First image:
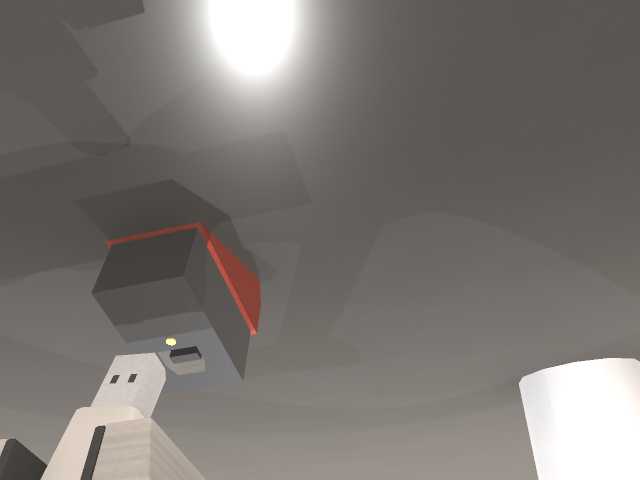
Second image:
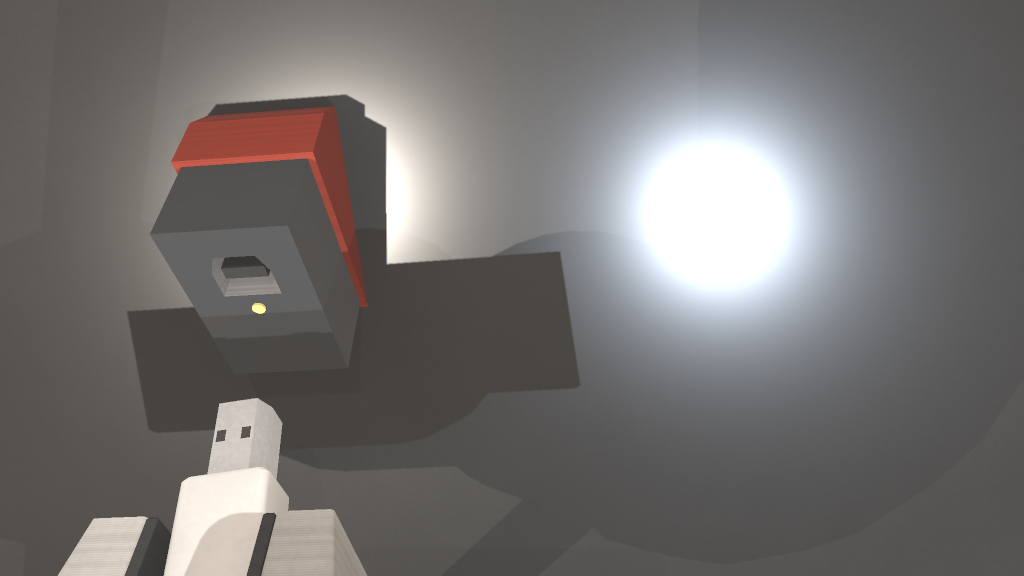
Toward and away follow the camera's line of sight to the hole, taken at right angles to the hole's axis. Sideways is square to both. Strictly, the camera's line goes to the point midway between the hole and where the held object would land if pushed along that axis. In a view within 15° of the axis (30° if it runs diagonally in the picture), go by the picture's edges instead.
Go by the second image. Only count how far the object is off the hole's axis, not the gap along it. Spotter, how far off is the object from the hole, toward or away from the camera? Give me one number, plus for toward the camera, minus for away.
-13.9 mm
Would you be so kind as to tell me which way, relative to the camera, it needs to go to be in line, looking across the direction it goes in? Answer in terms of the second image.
Toward the camera
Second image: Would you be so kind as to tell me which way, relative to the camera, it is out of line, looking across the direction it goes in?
Away from the camera
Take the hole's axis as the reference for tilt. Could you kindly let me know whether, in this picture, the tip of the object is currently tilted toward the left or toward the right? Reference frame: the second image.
The tip is tilted toward the left.
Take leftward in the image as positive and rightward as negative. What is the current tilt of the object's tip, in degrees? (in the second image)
6°
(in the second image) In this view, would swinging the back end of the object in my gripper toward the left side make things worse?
No
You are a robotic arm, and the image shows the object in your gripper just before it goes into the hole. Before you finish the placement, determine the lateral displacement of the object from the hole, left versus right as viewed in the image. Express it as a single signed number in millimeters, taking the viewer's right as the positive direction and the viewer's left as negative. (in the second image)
+6.1 mm
